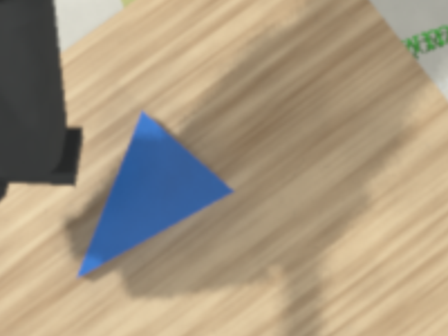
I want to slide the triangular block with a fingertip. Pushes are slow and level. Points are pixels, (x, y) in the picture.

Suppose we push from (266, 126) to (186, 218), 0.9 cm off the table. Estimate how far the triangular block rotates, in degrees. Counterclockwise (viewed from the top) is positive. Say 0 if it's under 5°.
-27
